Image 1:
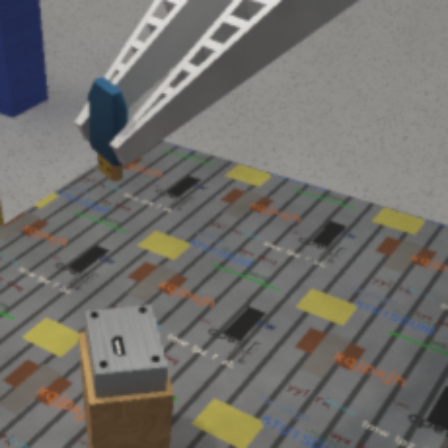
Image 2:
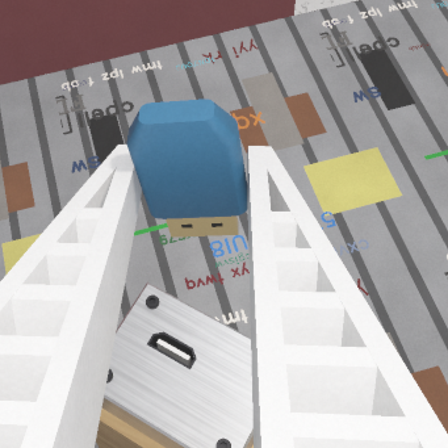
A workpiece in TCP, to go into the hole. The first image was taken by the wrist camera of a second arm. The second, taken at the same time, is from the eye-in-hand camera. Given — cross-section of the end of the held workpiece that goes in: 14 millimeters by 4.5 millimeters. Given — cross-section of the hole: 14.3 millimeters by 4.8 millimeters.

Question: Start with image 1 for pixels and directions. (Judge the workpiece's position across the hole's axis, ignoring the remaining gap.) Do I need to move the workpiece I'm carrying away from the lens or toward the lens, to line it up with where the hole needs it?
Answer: I need to move it toward the lens.

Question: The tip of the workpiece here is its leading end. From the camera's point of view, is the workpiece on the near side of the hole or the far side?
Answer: The far side.

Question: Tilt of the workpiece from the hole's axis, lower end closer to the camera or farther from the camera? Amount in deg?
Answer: farther, 8.0 degrees

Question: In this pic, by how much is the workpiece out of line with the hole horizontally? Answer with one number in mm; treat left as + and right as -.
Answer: +3.1 mm

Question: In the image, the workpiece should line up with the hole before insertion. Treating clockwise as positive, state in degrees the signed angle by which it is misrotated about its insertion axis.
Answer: -27.8°

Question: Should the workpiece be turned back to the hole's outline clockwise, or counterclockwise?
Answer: clockwise
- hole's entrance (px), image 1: [118, 346]
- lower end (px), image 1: [108, 173]
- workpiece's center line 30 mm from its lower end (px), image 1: [107, 103]
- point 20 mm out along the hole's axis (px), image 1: [117, 315]
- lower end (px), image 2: [205, 227]
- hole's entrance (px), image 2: [173, 348]
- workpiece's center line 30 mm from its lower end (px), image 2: [182, 136]
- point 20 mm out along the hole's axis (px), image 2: [169, 324]
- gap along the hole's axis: 86.7 mm
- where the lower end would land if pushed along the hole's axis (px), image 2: [211, 363]
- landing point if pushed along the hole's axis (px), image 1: [112, 331]
